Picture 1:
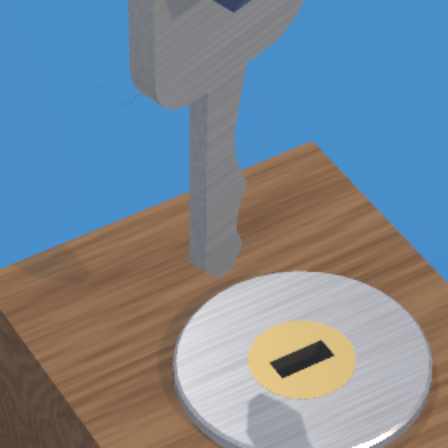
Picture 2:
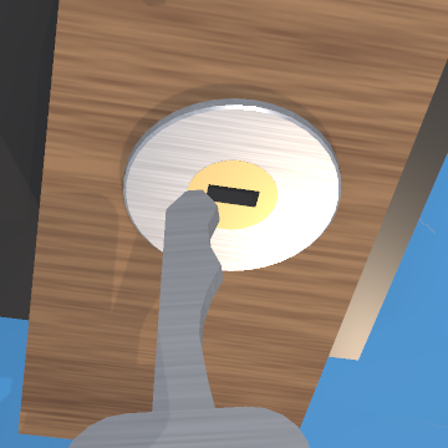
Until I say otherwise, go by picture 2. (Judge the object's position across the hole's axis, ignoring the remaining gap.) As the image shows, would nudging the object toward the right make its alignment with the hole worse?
No
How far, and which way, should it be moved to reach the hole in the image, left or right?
5 mm right
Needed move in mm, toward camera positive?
-10 mm
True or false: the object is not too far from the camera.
True
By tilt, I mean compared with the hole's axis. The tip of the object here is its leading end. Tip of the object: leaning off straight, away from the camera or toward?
Toward
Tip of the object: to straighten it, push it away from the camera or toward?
Away
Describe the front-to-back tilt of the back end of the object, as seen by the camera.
Leaning away from the camera
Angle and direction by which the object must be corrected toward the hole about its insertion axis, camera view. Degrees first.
17° clockwise
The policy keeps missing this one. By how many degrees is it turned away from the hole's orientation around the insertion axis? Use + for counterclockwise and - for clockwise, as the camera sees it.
17°
